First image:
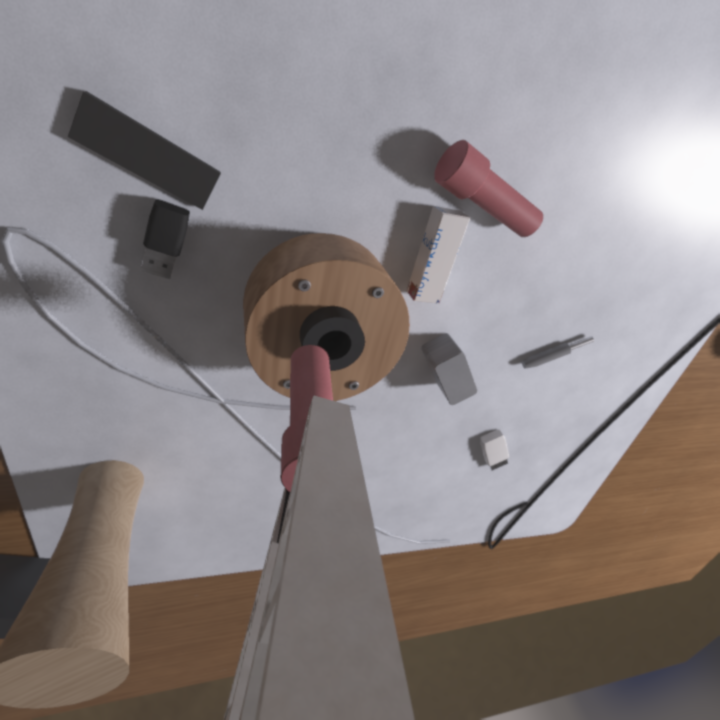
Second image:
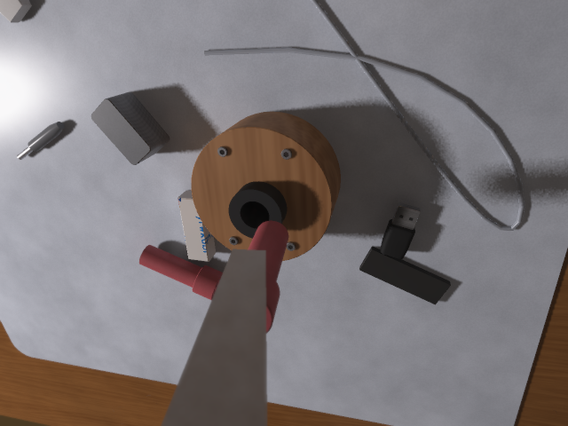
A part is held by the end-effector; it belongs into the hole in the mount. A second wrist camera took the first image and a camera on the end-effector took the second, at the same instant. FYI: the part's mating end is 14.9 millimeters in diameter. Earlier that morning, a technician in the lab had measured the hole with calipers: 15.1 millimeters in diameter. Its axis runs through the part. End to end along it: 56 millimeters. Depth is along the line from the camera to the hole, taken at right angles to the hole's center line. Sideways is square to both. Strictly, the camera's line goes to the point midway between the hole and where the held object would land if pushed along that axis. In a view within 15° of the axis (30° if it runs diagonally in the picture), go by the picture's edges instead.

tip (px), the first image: [309, 360]
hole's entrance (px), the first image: [334, 345]
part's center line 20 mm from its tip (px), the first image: [311, 394]
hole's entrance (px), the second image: [254, 215]
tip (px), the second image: [272, 235]
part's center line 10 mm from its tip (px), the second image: [268, 246]
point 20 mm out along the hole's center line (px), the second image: [240, 235]
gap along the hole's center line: 15 mm
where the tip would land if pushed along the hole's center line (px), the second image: [281, 220]
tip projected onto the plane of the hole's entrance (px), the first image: [304, 340]
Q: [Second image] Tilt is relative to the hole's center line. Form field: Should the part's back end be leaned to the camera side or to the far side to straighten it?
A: The back end should be leaned 5.7° to the far side.
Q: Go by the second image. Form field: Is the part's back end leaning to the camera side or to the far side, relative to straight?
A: The back end leans 5.7° to the camera side.
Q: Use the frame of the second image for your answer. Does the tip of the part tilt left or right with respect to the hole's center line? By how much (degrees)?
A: left, 4.2 degrees
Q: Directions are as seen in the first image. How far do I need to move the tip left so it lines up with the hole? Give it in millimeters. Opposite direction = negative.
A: -12
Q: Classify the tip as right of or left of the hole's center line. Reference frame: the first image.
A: left
